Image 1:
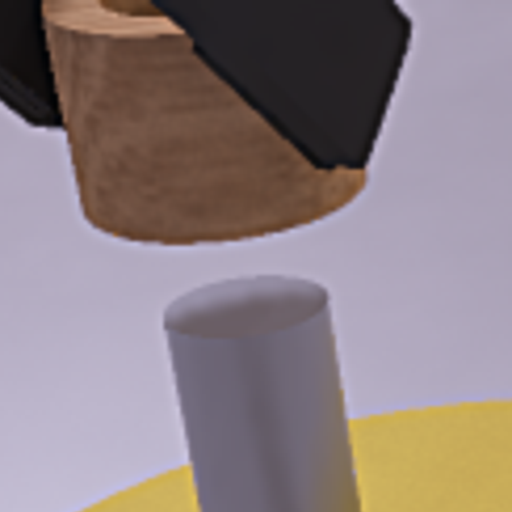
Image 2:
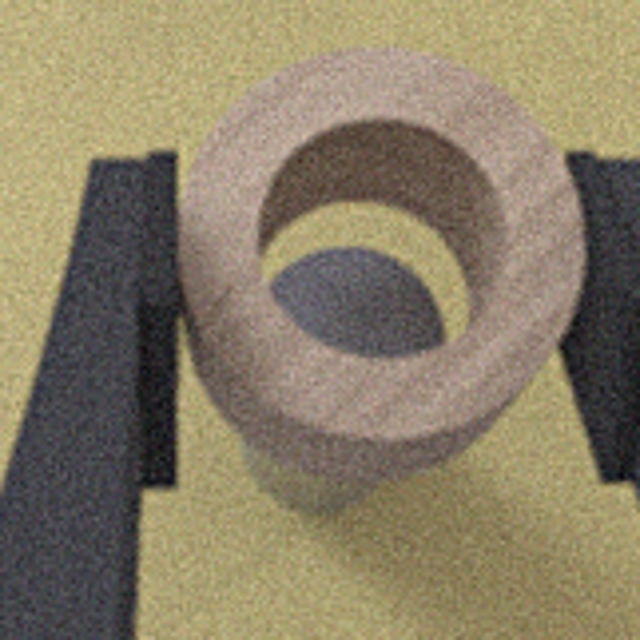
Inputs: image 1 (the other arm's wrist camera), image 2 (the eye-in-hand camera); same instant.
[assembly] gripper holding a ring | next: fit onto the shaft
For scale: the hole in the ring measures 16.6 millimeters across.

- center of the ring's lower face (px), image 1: [226, 193]
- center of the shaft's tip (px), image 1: [245, 306]
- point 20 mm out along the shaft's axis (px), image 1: [210, 98]
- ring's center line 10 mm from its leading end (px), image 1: [207, 87]
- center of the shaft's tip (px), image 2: [349, 340]
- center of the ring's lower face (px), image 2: [359, 307]
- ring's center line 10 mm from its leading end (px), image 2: [371, 271]
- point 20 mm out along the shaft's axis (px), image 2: [369, 274]
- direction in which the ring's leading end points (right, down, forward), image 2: [-0.06, 0.29, 0.95]
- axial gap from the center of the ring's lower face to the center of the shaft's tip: 11.0 mm
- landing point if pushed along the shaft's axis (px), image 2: [349, 340]
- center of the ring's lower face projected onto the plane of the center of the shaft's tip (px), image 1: [245, 306]

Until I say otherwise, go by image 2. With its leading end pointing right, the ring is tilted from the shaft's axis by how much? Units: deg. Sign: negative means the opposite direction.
0

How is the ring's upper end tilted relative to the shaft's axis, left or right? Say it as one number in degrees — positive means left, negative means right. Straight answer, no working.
0
